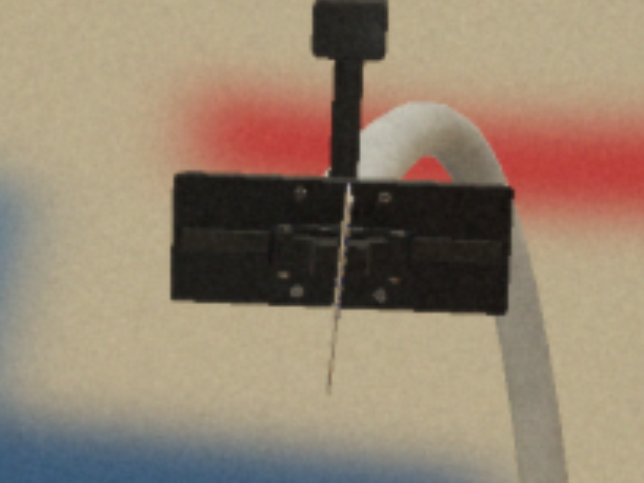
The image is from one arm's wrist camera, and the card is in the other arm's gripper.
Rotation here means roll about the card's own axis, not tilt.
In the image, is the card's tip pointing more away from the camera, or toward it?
toward
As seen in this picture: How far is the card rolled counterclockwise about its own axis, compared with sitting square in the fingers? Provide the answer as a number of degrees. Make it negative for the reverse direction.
-4
